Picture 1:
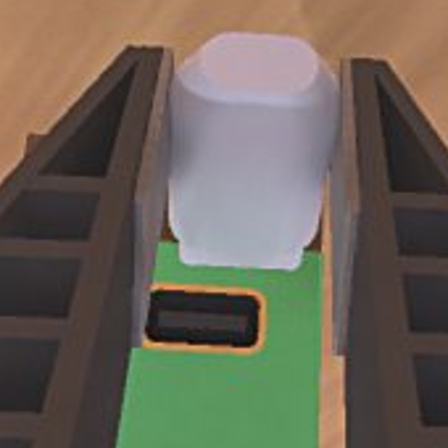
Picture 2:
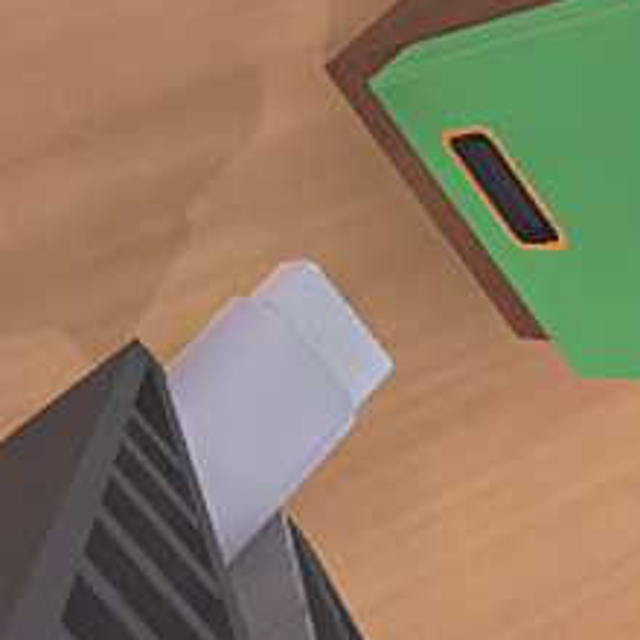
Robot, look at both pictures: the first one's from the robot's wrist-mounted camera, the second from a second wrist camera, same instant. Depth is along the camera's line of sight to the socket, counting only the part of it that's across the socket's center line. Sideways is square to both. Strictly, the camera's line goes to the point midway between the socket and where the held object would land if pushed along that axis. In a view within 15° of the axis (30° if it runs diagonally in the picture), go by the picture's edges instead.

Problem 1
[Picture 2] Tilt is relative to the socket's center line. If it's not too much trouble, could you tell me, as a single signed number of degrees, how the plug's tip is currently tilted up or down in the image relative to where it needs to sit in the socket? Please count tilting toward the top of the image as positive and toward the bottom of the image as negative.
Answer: +2.2°
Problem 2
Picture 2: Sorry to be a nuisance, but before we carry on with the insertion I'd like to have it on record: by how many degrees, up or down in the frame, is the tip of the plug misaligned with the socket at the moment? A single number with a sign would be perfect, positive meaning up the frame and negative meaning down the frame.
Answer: +2.2°
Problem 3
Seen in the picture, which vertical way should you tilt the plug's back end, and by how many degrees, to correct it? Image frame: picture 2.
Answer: Up, 2.2°
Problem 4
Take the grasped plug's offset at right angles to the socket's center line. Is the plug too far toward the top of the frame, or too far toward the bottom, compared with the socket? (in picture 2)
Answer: Too far toward the top
